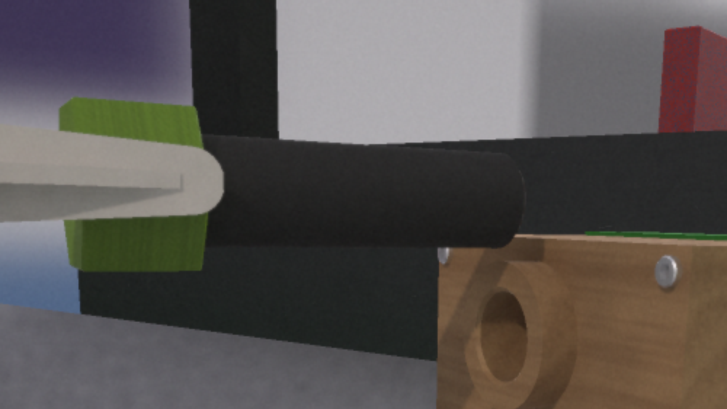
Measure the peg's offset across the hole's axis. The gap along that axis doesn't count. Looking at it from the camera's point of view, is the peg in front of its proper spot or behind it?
front
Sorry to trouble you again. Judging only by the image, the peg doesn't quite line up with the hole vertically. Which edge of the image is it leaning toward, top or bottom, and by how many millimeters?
Top, 33 mm
